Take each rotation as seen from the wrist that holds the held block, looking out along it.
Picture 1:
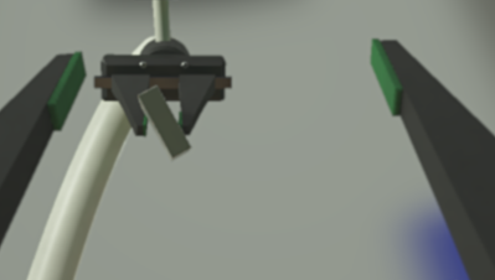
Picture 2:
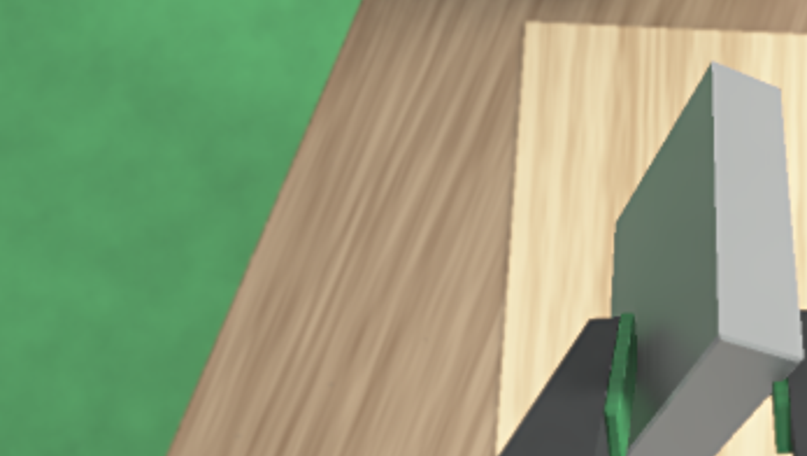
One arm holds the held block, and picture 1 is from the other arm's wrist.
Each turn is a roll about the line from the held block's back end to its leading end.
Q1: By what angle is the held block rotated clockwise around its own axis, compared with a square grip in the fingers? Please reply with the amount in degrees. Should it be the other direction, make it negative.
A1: 29

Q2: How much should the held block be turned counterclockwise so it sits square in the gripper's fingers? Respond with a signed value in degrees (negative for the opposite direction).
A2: 29
